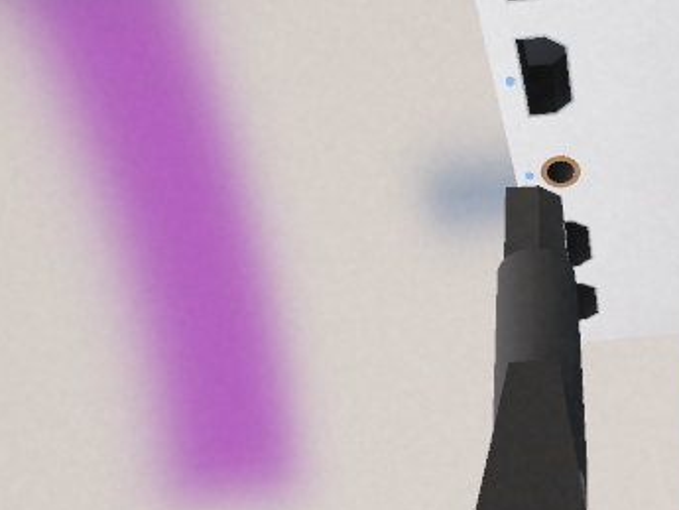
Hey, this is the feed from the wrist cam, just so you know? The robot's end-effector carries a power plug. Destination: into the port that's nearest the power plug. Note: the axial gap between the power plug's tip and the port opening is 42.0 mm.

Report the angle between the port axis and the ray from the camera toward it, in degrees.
35 degrees

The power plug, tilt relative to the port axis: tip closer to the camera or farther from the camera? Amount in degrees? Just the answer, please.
Farther, 4 degrees

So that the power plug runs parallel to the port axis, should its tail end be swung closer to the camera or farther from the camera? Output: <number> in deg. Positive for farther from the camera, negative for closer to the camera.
4

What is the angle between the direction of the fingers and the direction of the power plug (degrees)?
5 degrees

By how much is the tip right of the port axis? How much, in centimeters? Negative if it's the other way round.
-0.3

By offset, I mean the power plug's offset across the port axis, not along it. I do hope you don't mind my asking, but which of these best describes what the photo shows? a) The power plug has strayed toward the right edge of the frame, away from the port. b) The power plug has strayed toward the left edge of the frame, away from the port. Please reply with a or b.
b

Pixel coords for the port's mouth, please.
[545, 77]

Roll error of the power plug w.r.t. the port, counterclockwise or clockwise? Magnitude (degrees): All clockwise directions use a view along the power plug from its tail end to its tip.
Clockwise, 3 degrees

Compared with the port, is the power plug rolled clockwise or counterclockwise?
Clockwise

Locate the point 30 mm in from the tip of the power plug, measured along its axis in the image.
[540, 352]

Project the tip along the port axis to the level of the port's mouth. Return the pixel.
[532, 77]

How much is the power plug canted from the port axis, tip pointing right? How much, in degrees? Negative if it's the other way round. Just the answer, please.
1

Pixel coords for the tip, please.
[538, 223]

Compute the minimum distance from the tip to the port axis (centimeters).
0.3 cm
